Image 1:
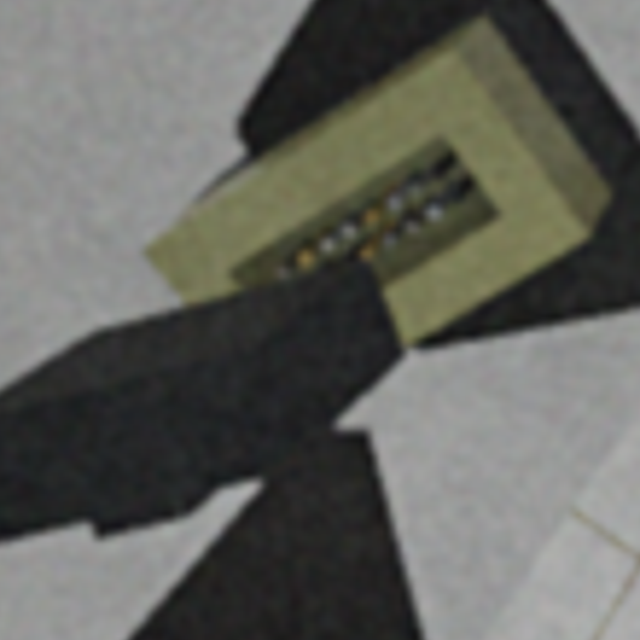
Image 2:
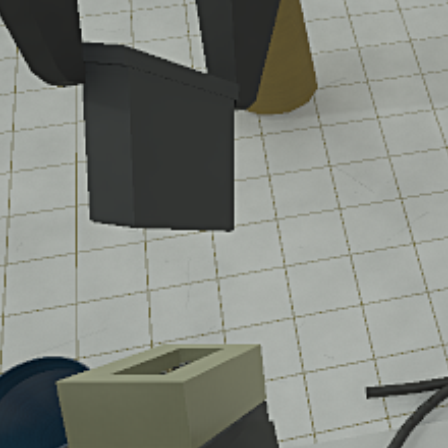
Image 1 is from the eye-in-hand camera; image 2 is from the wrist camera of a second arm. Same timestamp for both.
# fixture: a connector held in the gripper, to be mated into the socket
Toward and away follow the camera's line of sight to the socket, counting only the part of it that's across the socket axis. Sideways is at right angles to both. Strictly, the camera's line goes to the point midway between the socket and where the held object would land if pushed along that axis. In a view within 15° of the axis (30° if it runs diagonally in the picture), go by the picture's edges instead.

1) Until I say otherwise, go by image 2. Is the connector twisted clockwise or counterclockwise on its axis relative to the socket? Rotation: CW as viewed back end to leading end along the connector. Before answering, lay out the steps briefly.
Across its leading end, its midline runs from [147, 224] to [188, 230]
Matched to the socket, that would run from [143, 224] to [192, 230]
So it's rolled about 15° clockwise
=> clockwise
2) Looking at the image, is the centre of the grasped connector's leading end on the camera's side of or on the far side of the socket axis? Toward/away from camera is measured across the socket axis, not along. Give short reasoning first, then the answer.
Image 2: leading end at [168, 227], socket at [172, 360]
Image 1: leading end at [251, 341], socket at [363, 243]
Let g be the gap along the axis, d the offset away from image 2's camera, and s the offset to the right in image 2
s ≈ 1.8 mm
In image 2 it looks 17.5 mm out along the axis: 0.99 g + 0.17 d = 17.5
In image 1 it looks 9.0 mm out along the axis: 0.45 g + 0.89 d + 0.13 s = 9.0
Solving: g = 17.5 mm, d = 1.0 mm
=> far side
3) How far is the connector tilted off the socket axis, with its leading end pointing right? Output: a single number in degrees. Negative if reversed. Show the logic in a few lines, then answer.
Leading end at [168, 227]
10 mm back along its center line: [165, 147]
If it were straight, that would be at [156, 146]
The difference has a component of 9.0 px right
At about 8.55 px/mm, that's 9.0 / 8.55 = 1.1 mm
Its back end leans asin(1.1 / 10) = 6° that way, so its leading end points left
=> -6
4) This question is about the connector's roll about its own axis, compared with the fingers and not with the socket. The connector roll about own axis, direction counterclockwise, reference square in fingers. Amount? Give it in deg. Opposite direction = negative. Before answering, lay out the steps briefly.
Across its leading end, its midline runs from [147, 224] to [188, 230]
Square in the fingers, that would run from [152, 224] to [183, 230]
So it's rolled about 15° counterclockwise
=> 15
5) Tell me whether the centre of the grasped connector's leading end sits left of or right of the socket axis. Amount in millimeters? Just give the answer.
1.8 mm right
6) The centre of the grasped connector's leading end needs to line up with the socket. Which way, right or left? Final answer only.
left
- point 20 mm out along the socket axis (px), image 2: [150, 208]
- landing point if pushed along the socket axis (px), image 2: [186, 358]
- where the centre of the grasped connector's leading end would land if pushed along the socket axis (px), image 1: [334, 241]
